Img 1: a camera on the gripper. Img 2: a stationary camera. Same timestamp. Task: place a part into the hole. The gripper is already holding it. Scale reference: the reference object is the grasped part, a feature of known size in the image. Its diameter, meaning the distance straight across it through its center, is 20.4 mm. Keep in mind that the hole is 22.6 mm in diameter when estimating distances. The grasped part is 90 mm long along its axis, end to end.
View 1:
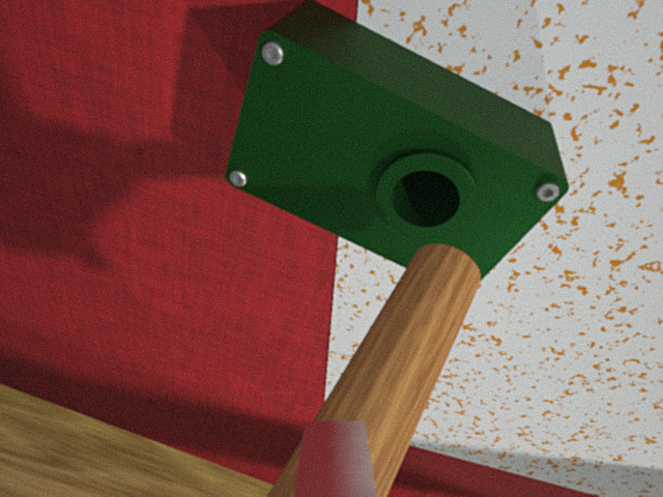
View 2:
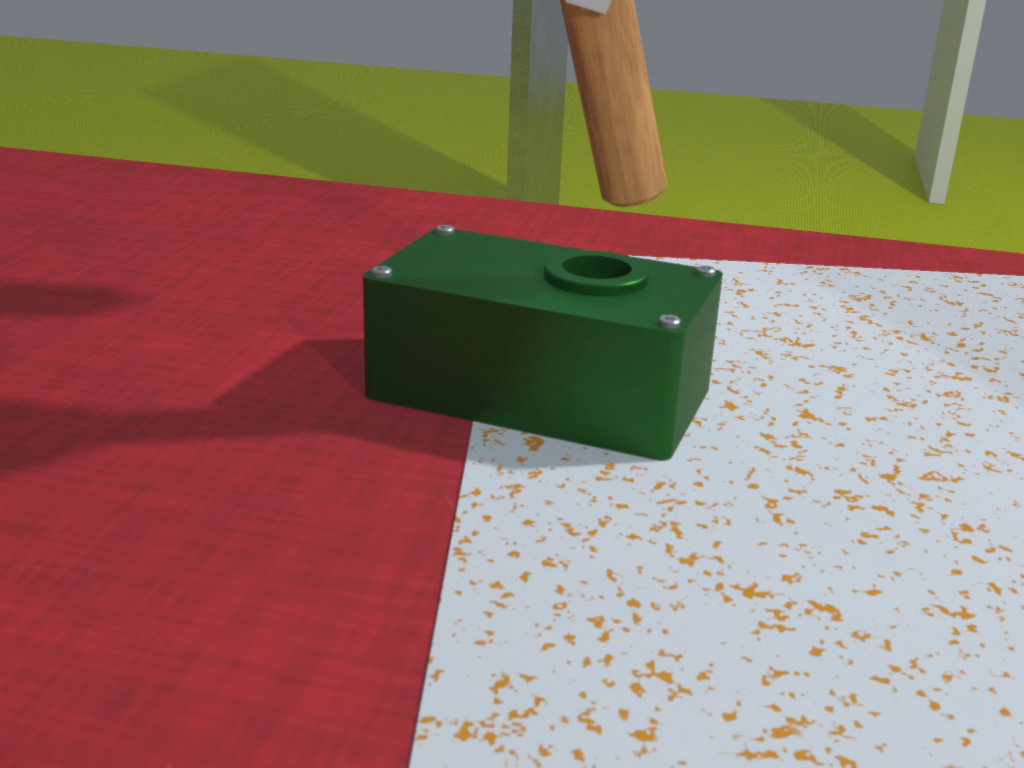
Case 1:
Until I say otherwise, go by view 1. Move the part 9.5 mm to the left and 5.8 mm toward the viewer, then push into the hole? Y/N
No. Tilt the part's back end 15.9 degrees to the right and 3.9 degrees toward the viewer, pivoting on its leading end. Then make that move, and push it straight in.

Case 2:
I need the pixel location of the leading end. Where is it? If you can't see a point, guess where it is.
(447, 266)

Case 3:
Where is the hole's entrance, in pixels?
(425, 200)

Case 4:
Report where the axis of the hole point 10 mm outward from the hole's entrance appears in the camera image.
(422, 217)

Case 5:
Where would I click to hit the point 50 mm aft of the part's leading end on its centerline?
(372, 409)

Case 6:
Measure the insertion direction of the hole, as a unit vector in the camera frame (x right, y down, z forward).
[0.24, -0.64, 0.73]

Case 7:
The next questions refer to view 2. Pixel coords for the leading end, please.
(635, 195)

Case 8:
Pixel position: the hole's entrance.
(596, 266)

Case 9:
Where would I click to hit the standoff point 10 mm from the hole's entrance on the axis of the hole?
(598, 237)

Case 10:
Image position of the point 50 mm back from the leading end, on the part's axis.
(603, 34)

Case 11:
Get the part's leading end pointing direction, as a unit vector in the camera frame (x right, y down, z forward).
[0.23, 0.84, 0.49]

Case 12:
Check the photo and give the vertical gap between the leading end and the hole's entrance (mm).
25.4 mm

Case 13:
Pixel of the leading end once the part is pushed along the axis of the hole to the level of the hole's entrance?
(628, 273)

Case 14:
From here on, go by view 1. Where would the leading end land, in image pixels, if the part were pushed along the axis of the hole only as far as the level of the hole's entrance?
(452, 217)

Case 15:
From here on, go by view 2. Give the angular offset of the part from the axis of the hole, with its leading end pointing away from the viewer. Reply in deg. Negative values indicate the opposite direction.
6.5
